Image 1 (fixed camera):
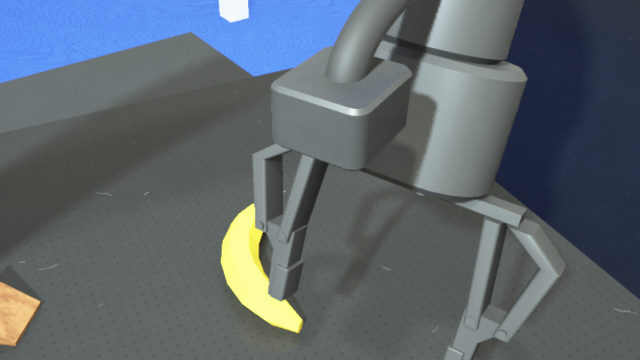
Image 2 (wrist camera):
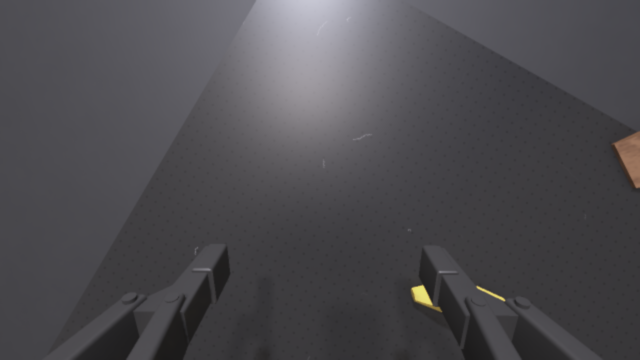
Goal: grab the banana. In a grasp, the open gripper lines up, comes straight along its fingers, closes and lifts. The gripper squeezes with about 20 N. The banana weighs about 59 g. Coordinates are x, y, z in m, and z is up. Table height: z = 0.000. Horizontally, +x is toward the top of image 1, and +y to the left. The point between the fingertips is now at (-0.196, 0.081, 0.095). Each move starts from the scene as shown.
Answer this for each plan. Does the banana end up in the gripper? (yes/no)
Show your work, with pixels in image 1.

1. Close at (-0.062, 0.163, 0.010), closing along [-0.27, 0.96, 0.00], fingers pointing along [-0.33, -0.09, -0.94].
Open fingertips: (182, 274) and (298, 253)
Their height above the table: 0.010 m
Way in: clear.
The fingers overlap it by 0.019 m from their tips.
Width at the pads: 0.030 m
Once gripped, the pads press on it about 5° from head-on.
Weight: about 59 g
Center of mass: (251, 259)
The pads can hold that.
Answer: yes

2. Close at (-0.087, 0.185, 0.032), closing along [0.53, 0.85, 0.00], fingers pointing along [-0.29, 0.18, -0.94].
Open fingertips: (159, 241) and (257, 291)
Their height above the table: 0.032 m
Way in: clear.
Between the pads: nothing. They close 0.008 m short of it.
Answer: no

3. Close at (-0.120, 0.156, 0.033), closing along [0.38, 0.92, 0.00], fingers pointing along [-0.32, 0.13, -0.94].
Open fingertips: (184, 280) and (302, 321)
Their height above the table: 0.033 m
Way in: clear.
Between the pads: nothing. They close 0.018 m to the side of it.
Answer: no
